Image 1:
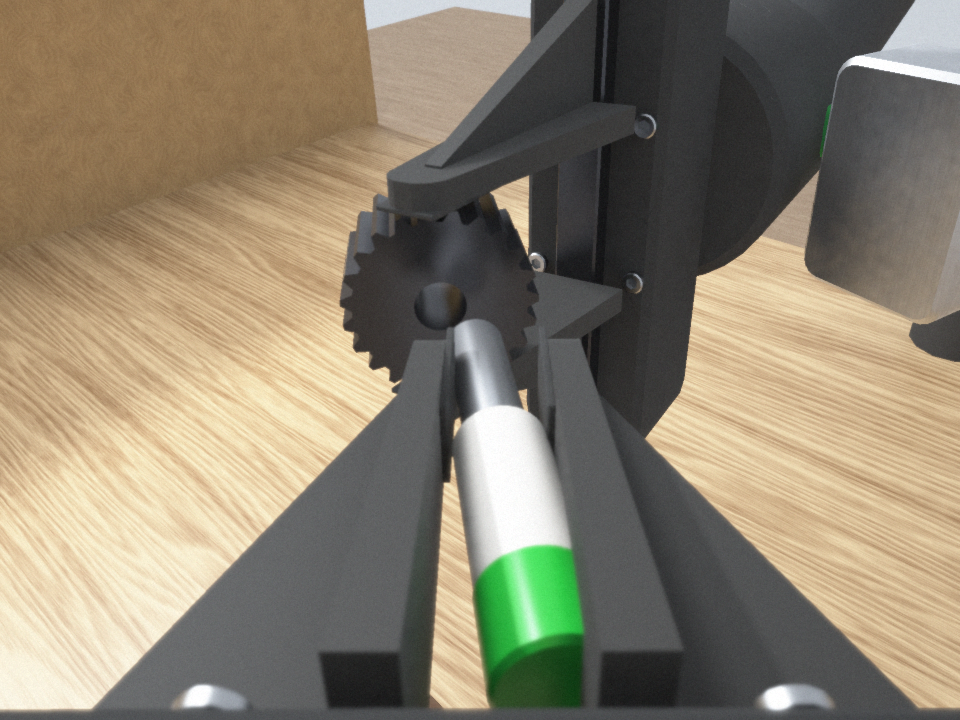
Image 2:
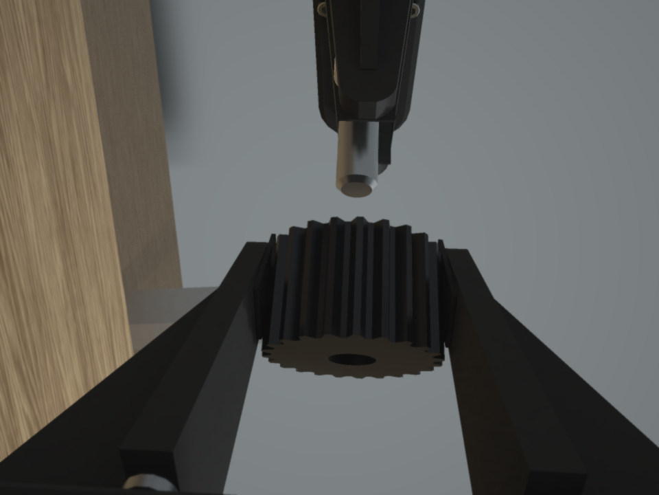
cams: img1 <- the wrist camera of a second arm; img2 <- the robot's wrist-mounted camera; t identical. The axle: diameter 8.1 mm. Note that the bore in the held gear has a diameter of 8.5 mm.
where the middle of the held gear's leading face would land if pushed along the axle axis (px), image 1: (446, 341)
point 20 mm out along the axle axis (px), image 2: (352, 288)
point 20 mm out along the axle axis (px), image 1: (460, 286)
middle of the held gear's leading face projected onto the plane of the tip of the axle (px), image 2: (357, 200)
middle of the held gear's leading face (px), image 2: (355, 255)
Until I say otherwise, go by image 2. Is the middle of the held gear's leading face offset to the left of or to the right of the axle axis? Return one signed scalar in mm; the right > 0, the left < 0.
0.3
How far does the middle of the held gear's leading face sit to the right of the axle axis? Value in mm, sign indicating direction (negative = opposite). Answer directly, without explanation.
0.3
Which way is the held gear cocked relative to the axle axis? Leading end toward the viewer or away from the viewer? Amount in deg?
1° away
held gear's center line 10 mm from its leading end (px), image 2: (353, 305)
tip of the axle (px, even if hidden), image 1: (473, 340)
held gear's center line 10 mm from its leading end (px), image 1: (437, 282)
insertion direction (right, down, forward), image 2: [0.05, -0.92, 0.40]
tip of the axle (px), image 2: (356, 190)
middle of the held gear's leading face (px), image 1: (440, 306)
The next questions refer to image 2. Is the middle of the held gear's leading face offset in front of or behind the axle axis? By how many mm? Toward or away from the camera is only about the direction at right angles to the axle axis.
4.0 mm behind
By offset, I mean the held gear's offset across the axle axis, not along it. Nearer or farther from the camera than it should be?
farther
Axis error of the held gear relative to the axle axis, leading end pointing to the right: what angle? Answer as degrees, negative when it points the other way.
0
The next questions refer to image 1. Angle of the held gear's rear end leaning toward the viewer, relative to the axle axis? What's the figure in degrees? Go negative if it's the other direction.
0
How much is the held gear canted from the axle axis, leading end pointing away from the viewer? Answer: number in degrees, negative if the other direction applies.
0
